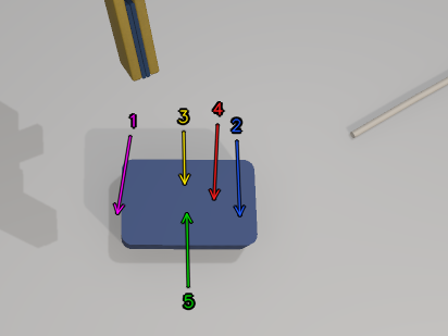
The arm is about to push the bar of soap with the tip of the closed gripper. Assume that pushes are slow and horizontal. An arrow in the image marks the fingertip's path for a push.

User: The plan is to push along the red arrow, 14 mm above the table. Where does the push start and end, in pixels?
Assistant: From [217, 124] to [214, 198]

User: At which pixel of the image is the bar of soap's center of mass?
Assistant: [186, 205]

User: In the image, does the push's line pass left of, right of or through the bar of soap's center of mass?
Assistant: Right of it

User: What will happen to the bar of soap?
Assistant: It slides, and turns clockwise by about 25° (seen from above).
